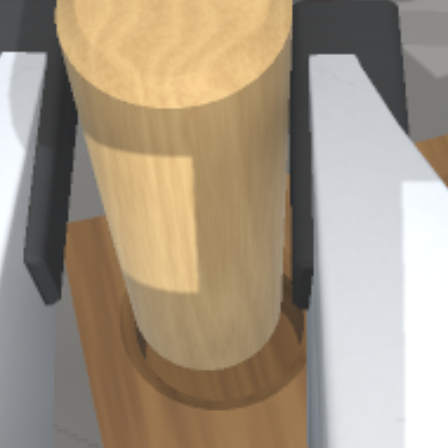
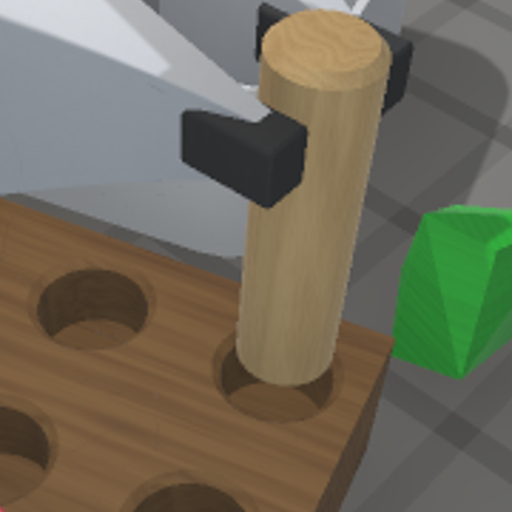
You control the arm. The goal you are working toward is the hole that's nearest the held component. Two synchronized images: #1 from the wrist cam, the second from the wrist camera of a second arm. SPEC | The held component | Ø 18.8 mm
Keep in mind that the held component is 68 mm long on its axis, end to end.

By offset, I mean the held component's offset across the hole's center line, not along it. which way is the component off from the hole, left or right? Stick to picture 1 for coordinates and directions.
left

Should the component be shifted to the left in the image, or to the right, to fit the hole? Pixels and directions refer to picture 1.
It should be shifted to the right.
